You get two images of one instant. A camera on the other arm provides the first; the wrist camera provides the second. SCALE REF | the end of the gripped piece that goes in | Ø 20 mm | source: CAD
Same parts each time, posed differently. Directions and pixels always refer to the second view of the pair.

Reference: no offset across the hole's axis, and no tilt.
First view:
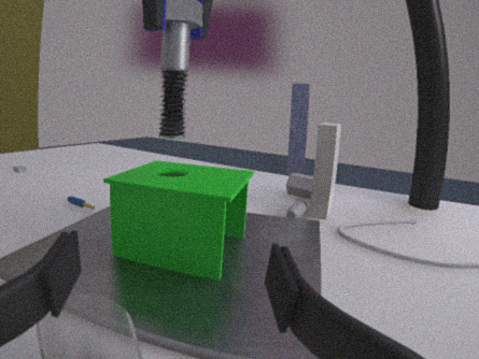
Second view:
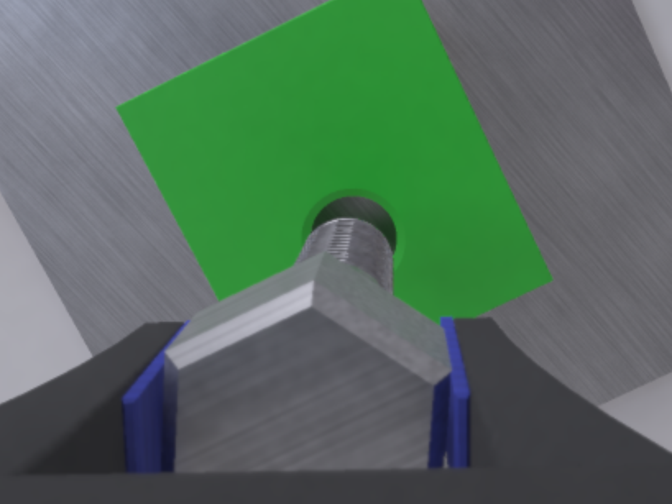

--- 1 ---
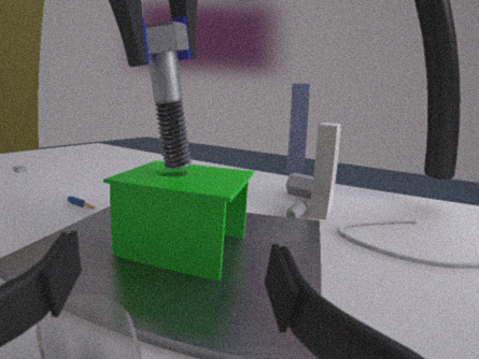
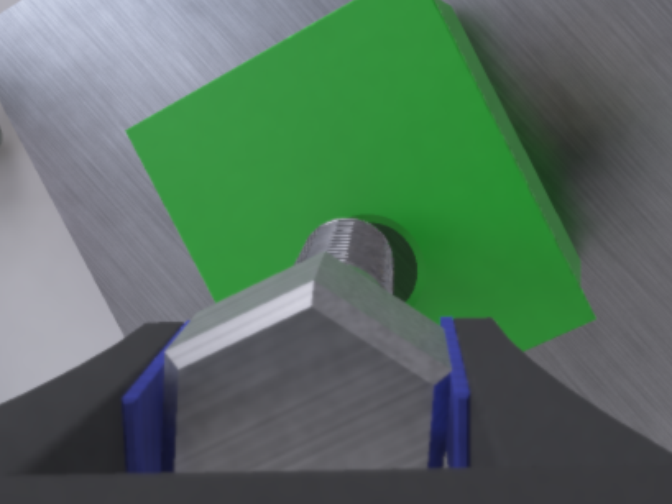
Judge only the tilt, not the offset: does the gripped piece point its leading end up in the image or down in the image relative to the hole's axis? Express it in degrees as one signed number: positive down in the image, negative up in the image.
-1
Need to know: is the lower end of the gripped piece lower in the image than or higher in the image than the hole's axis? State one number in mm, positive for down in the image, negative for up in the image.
-3
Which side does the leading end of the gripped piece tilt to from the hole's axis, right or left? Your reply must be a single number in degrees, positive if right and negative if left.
-12
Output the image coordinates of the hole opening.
(369, 270)
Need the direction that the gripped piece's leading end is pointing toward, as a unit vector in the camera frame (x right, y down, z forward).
[-0.02, -0.15, 0.99]

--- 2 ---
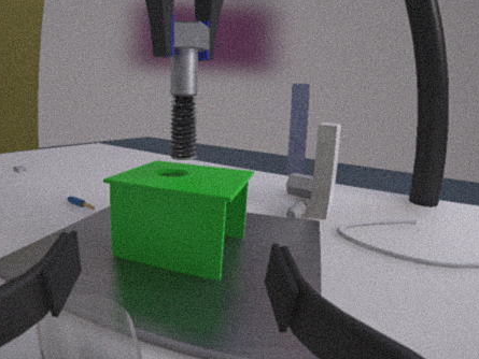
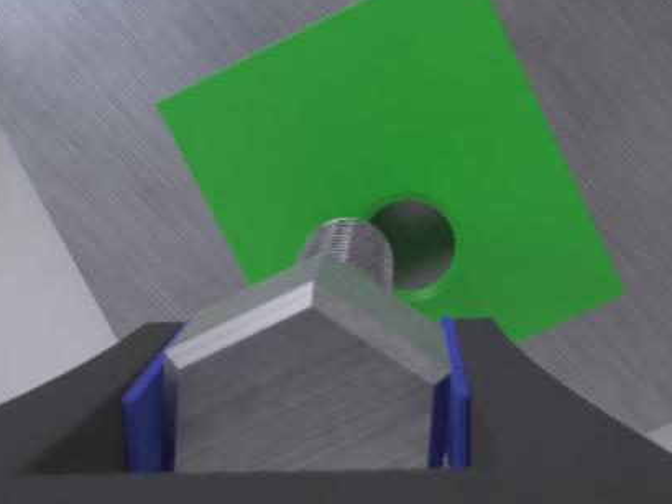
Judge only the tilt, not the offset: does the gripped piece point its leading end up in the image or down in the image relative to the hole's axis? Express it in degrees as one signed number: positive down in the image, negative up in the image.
0
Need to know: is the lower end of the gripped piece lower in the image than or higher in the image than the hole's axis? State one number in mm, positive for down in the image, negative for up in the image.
1
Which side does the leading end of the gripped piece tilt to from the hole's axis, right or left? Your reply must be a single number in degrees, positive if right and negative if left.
-2
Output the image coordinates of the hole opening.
(408, 247)
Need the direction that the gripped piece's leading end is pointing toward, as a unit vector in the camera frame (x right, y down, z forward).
[-0.02, -0.15, 0.99]
